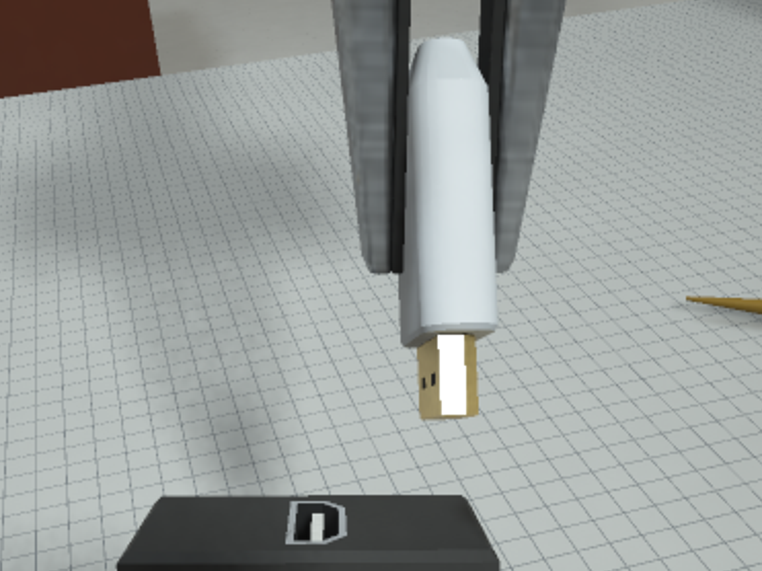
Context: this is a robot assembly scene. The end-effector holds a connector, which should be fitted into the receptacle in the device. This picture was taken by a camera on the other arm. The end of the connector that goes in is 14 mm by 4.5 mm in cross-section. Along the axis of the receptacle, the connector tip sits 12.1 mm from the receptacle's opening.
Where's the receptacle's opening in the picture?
[317, 521]

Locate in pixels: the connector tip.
[449, 418]

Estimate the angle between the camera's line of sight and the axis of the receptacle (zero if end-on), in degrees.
72.4°

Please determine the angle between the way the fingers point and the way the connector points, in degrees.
20.6°

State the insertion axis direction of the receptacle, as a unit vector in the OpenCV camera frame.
[0.00, 0.98, 0.18]

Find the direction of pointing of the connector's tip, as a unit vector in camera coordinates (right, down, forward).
[0.03, 1.00, -0.04]

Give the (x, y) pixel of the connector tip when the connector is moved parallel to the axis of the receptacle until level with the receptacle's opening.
[447, 520]

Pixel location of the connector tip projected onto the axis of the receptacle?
[316, 418]

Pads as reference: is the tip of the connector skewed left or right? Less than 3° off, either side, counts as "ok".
ok

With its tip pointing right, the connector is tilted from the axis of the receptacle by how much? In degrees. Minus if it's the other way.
2.5

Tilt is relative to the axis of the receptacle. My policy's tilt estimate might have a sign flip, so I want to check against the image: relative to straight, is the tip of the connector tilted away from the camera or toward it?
The tip is tilted toward the camera.

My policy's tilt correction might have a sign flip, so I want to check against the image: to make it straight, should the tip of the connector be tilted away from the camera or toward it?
The tip should be tilted away from the camera.
